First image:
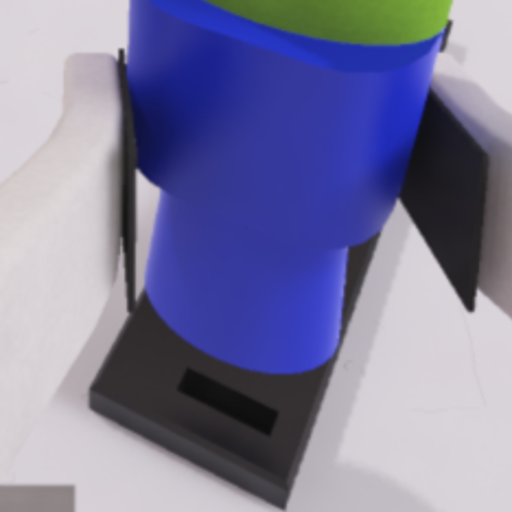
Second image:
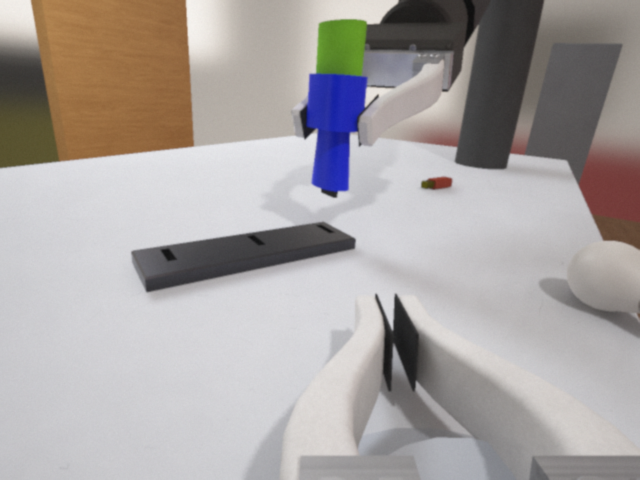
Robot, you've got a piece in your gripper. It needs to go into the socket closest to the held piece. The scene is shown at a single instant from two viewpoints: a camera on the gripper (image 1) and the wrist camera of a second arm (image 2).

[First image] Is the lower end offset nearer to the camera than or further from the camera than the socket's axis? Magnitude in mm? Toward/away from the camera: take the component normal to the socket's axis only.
0.5 mm nearer
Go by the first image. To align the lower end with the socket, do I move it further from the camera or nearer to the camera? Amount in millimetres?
0.5 mm further
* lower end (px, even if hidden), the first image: (235, 325)
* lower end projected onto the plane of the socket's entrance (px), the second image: (326, 228)
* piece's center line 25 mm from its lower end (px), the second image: (332, 154)
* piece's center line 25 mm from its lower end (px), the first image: (251, 219)
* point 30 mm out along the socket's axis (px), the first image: (244, 292)
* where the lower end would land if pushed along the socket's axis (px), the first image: (223, 403)
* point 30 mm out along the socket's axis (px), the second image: (328, 182)
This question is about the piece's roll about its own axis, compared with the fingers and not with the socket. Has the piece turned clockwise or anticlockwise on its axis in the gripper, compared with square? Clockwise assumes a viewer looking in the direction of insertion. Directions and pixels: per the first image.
clockwise
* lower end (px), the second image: (328, 195)
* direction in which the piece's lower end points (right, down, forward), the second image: [-0.06, 0.93, 0.37]
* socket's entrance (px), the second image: (325, 228)
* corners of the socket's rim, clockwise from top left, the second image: (315, 225), (321, 224), (335, 232), (329, 233)
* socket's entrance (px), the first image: (227, 400)
